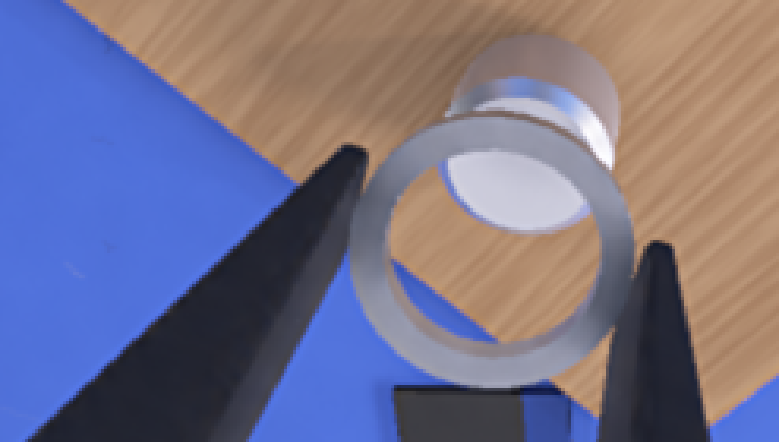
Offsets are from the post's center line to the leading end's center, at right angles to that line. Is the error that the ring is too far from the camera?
No

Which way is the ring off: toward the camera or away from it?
Toward the camera, 2 mm.

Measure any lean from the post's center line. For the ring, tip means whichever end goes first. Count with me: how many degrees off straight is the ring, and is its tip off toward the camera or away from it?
16 degrees, away from the camera.
